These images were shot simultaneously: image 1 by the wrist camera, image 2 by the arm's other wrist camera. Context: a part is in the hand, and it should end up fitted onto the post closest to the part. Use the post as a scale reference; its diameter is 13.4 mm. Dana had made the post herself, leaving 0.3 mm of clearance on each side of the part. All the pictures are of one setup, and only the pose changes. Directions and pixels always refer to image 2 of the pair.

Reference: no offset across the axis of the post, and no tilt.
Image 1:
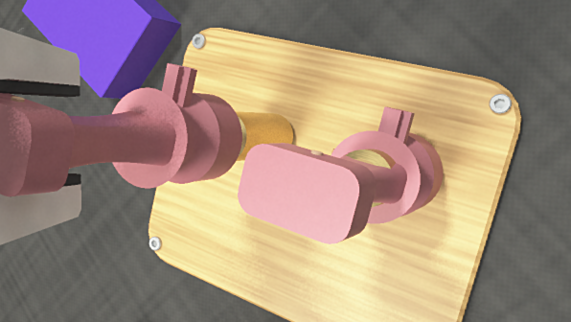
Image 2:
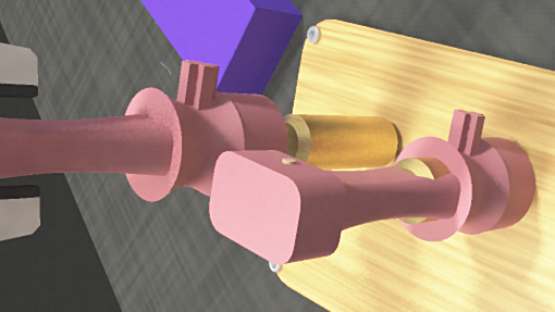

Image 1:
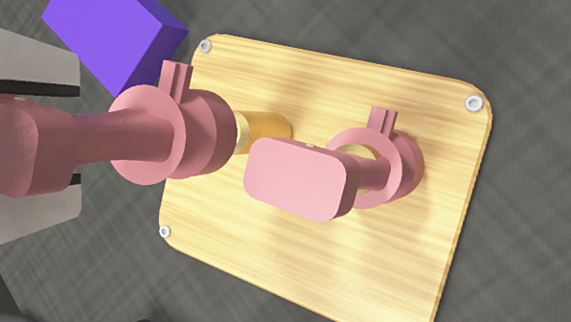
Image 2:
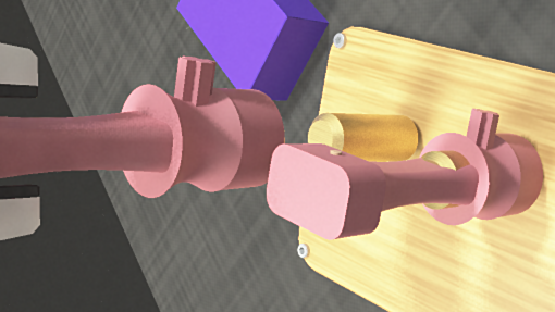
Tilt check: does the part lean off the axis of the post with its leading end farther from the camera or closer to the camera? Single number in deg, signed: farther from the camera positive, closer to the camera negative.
1.9
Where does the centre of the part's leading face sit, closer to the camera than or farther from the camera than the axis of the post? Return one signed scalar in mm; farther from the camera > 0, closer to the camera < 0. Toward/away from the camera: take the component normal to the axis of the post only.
-7.2
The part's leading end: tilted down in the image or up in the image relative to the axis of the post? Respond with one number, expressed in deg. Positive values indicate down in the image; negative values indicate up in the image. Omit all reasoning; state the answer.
-1.2
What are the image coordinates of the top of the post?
x=320, y=138
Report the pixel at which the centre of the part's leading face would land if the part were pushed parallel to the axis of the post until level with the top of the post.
x=339, y=137
